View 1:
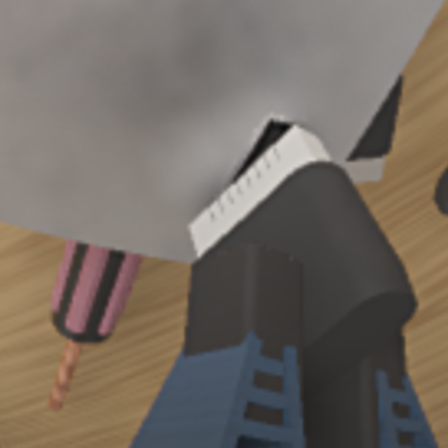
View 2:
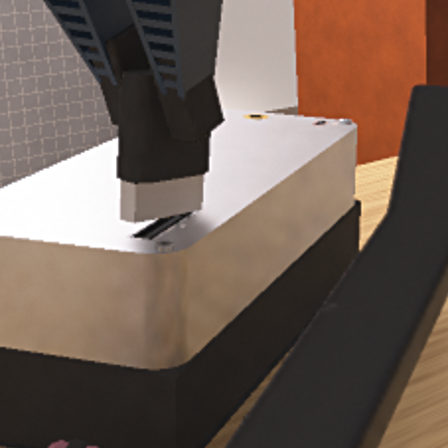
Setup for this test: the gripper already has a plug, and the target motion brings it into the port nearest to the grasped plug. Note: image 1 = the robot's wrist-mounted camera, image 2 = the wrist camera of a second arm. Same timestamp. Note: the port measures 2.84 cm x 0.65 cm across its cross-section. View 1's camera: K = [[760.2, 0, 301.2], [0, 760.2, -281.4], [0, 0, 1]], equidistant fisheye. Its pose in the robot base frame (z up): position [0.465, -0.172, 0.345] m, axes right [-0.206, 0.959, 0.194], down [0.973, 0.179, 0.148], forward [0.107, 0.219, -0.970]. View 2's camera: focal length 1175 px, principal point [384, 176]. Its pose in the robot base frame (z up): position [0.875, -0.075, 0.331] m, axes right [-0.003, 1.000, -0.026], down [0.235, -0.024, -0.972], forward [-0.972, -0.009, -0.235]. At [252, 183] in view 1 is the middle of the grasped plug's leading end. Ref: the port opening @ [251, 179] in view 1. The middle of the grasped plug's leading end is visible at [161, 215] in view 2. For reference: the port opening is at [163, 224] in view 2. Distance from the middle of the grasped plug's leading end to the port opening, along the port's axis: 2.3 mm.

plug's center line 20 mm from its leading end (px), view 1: [286, 261]
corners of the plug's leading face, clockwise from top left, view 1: [188, 224], [294, 124], [317, 137], [213, 236]
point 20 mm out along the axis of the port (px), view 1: [278, 261]
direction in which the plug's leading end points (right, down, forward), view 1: [-0.30, -0.11, 0.95]
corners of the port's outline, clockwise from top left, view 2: [129, 237], [173, 209], [194, 212], [151, 239]
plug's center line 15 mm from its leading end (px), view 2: [164, 162]
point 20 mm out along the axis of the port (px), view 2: [162, 154]
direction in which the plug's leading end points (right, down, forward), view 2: [-0.08, 0.98, 0.18]
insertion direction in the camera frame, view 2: [-0.05, 0.97, 0.25]
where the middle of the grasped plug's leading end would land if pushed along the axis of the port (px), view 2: [162, 222]
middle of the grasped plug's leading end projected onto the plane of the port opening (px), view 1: [249, 174]
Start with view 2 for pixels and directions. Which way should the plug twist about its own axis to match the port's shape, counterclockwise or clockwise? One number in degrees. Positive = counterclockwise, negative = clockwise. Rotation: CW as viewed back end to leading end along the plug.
+19
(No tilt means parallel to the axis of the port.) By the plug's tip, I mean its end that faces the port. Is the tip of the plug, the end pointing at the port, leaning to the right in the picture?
No
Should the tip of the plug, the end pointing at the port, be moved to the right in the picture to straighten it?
Yes
